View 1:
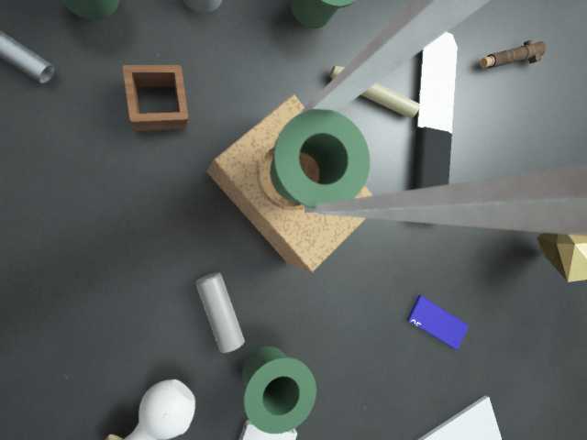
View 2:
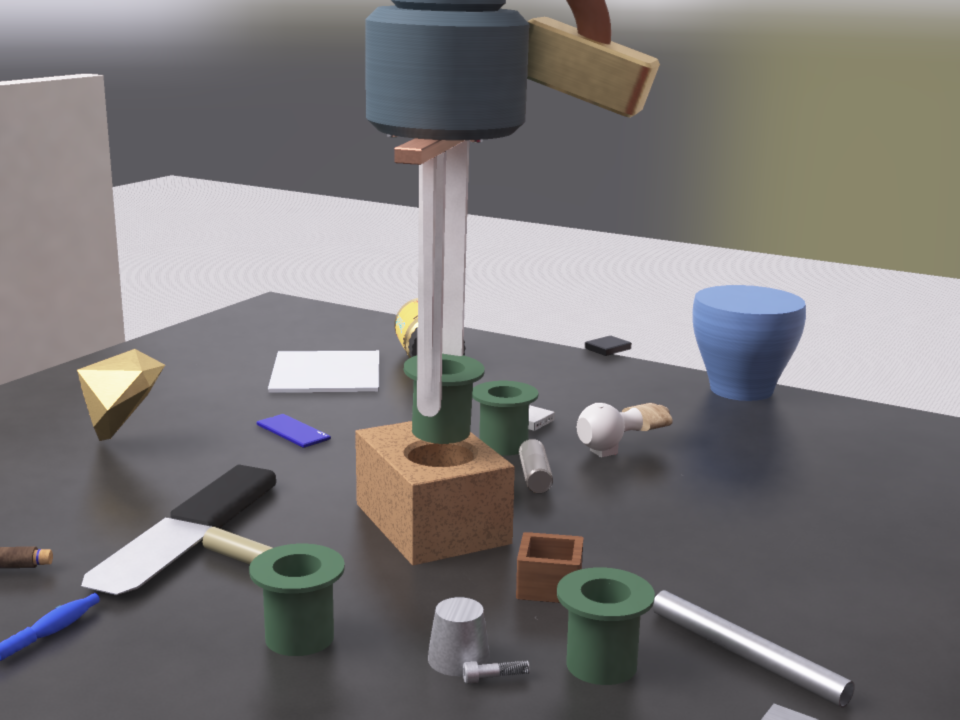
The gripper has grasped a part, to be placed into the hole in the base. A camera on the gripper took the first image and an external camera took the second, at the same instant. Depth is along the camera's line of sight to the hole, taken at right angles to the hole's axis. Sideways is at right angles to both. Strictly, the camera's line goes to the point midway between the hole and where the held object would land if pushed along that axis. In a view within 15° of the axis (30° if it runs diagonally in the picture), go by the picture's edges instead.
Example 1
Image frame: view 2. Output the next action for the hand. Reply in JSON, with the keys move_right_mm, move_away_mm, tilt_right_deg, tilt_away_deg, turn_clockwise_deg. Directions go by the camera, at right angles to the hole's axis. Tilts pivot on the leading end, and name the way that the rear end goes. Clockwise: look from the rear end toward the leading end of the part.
{"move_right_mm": 0.0, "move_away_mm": -0.9, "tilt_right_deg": -2, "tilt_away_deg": 2, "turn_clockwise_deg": 0}
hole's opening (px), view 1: (292, 173)
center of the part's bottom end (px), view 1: (299, 173)
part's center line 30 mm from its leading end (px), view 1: (322, 159)
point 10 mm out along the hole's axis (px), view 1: (299, 170)
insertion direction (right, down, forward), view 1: [-0.31, 0.01, 0.95]
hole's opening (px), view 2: (440, 452)
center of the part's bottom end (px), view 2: (441, 431)
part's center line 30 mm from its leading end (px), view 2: (444, 370)
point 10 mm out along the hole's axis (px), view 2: (440, 431)
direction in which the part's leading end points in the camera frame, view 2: [-0.06, 0.93, 0.35]
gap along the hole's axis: 9.7 mm
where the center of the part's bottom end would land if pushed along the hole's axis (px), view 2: (440, 451)
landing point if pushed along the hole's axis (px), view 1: (292, 175)
